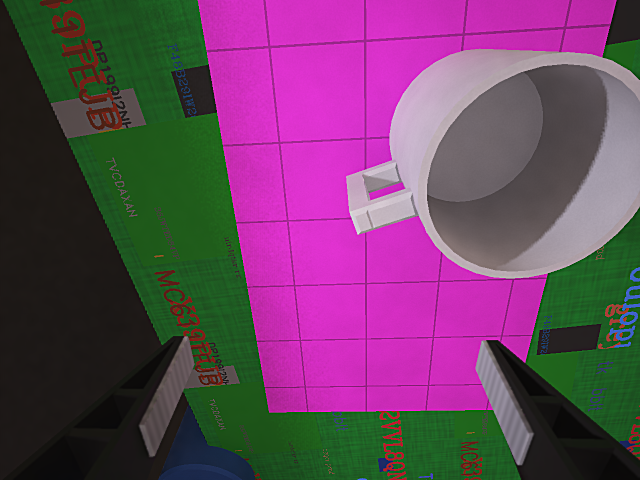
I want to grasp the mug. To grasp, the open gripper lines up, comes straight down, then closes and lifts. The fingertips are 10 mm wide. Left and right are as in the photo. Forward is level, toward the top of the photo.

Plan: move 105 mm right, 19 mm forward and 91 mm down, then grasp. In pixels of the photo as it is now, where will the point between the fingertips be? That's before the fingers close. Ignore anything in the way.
(566, 180)

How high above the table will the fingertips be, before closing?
56 mm

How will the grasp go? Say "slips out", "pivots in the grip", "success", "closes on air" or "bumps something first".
success
